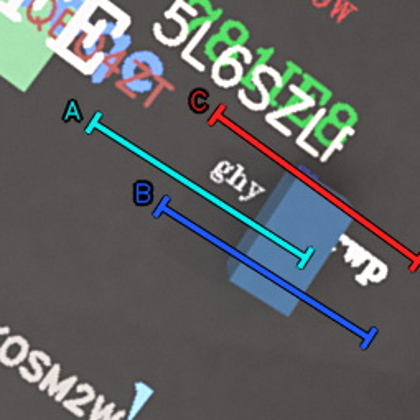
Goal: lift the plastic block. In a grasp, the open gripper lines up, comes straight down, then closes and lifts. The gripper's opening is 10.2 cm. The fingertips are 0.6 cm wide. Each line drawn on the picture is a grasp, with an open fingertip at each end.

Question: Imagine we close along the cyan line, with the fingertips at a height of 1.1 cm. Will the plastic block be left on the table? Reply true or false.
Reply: true
